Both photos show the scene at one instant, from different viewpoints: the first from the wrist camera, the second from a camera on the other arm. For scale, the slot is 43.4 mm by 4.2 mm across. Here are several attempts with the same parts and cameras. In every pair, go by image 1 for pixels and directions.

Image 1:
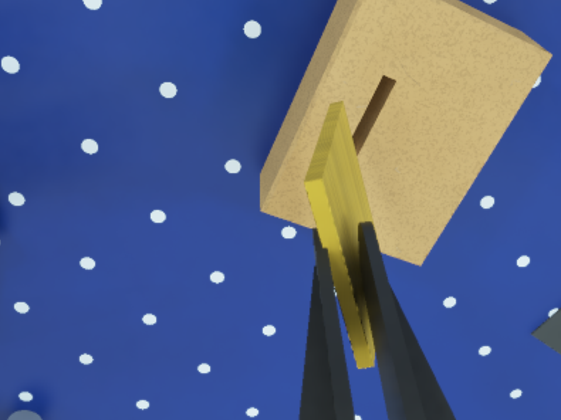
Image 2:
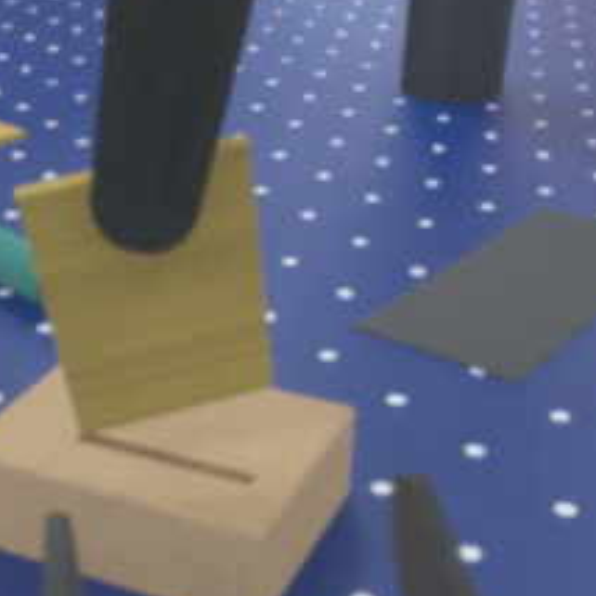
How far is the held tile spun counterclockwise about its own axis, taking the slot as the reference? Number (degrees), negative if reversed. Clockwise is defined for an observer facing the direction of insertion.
39

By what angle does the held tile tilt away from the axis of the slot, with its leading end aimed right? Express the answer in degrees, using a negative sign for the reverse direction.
8

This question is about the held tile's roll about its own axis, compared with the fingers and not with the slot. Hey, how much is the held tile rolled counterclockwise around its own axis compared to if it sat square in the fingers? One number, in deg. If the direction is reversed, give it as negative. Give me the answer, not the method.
10

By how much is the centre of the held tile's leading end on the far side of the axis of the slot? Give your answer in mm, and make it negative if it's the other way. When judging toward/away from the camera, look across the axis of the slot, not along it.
2.5
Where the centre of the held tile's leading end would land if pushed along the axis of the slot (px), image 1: (349, 155)
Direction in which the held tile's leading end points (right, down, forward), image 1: [0.09, -0.44, 0.89]

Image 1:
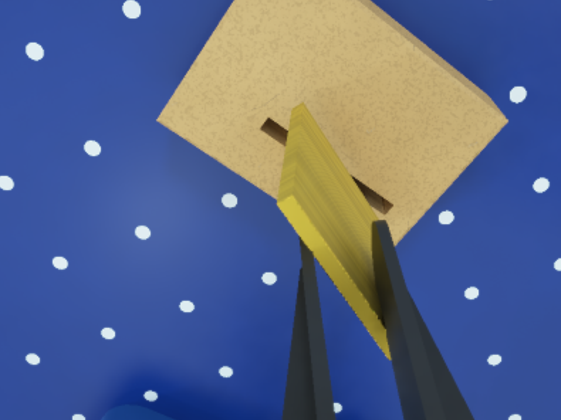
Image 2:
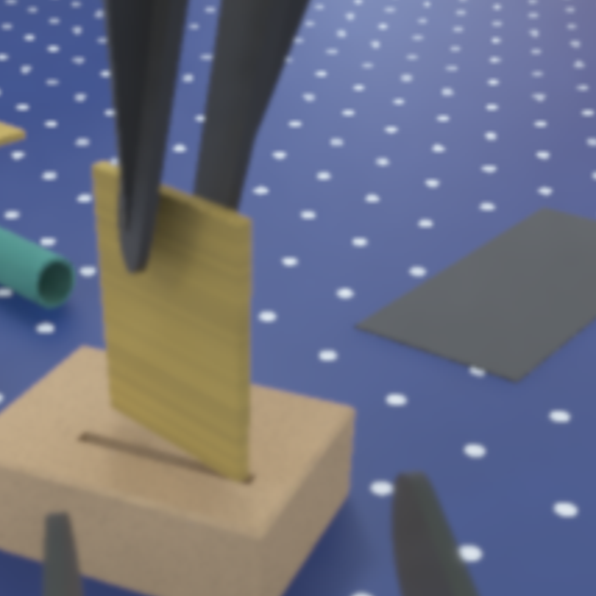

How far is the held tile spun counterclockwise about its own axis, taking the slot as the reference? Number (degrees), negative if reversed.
-22

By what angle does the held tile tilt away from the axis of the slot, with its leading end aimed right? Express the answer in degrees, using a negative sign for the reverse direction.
0

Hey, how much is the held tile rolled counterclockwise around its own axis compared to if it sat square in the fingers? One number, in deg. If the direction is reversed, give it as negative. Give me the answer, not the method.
27

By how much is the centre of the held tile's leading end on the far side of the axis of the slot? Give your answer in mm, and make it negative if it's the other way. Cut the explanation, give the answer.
-0.6
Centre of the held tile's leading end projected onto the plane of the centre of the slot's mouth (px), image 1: (339, 165)
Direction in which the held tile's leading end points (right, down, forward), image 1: [0.00, -0.48, 0.88]

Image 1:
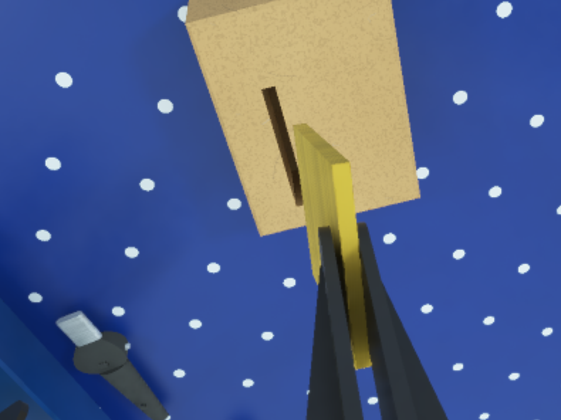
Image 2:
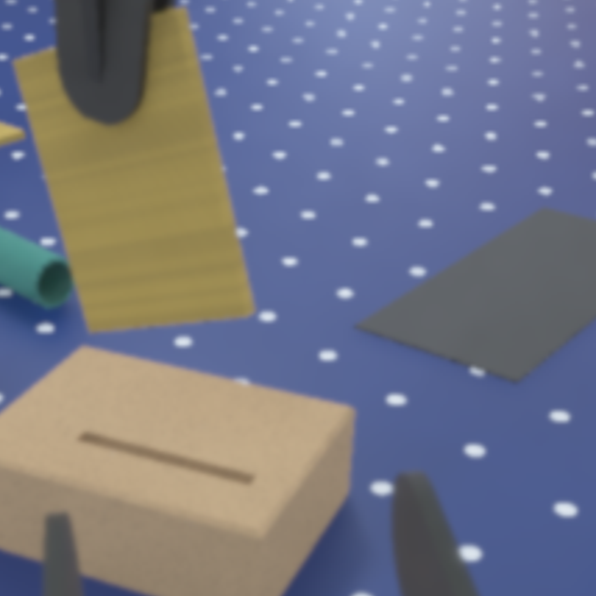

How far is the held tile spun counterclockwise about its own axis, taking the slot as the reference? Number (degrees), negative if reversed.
-8

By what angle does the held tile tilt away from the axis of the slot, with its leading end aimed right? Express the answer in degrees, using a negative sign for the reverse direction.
-6

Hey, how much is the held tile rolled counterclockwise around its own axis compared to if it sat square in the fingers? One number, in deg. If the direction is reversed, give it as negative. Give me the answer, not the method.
1

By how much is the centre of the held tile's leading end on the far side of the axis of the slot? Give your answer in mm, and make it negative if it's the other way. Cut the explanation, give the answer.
-0.7
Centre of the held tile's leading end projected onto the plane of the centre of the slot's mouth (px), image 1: (299, 146)
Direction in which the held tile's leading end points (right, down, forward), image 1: [-0.18, -0.29, 0.94]

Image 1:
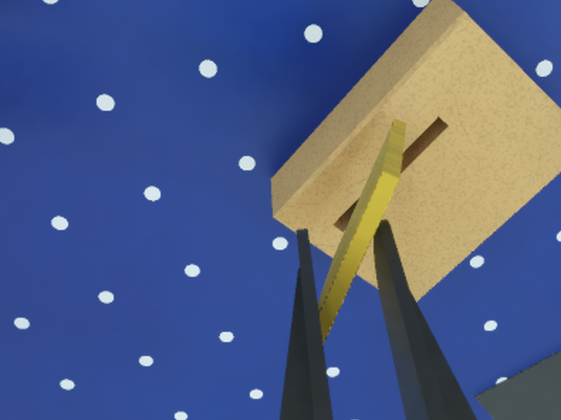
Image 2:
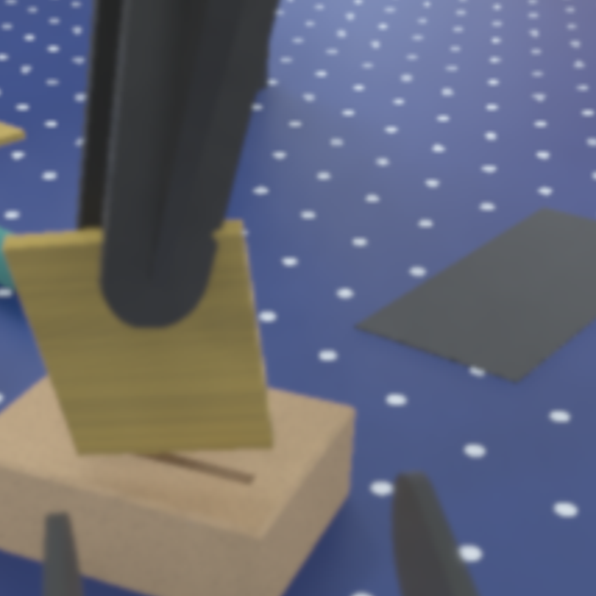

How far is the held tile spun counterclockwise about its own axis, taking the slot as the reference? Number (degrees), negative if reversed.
20

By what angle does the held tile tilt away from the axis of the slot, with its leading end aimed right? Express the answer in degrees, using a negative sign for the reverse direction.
8

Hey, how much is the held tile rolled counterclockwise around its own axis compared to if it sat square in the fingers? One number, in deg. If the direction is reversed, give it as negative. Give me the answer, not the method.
-27
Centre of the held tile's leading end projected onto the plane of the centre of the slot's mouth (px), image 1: (365, 181)
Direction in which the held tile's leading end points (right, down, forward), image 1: [0.13, -0.34, 0.93]

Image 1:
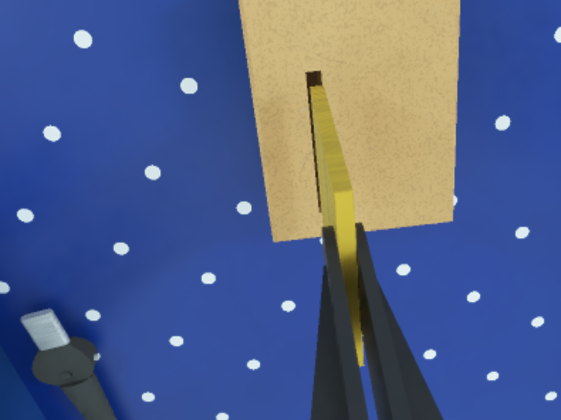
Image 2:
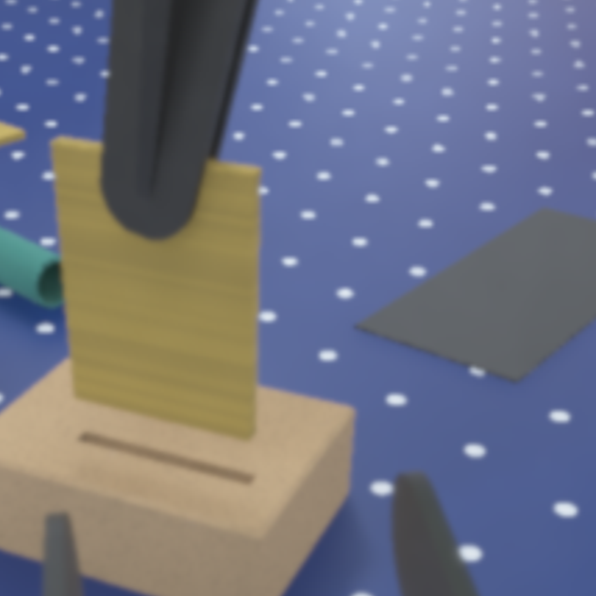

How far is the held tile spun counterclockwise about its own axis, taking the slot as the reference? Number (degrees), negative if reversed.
0

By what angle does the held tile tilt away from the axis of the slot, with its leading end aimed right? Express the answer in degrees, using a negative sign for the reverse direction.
0

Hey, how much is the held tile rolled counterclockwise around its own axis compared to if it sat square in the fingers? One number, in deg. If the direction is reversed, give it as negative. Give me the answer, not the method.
0

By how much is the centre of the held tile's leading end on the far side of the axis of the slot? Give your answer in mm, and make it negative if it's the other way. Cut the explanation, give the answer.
0.0
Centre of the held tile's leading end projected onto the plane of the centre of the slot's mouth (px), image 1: (320, 146)
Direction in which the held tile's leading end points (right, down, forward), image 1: [-0.10, -0.53, 0.84]
